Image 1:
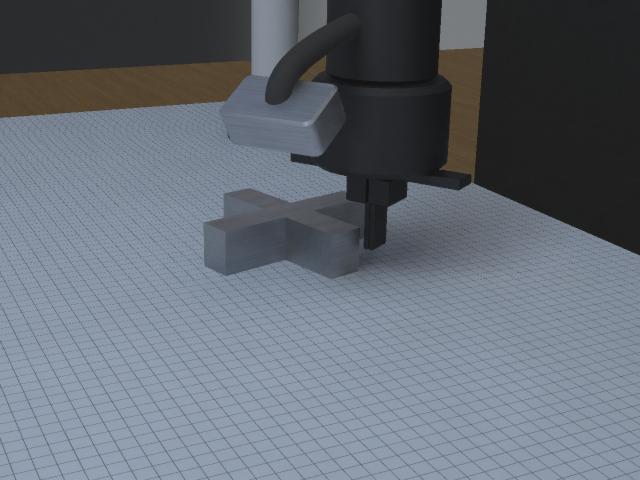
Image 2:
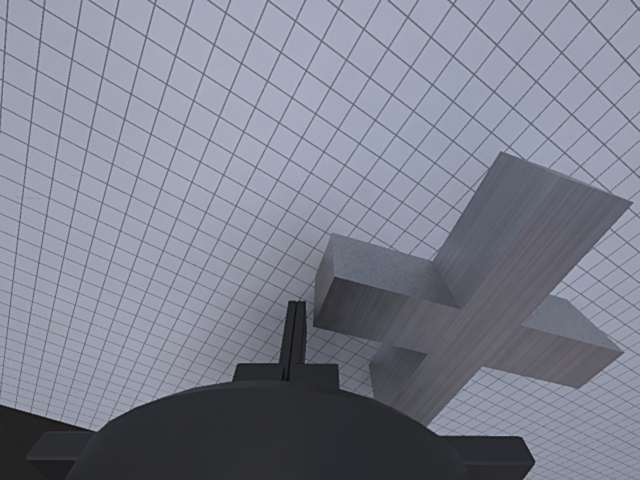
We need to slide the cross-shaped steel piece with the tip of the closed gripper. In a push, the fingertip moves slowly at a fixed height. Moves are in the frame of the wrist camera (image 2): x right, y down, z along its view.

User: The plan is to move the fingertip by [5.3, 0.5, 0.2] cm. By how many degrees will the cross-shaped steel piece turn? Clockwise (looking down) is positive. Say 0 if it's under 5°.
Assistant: 0
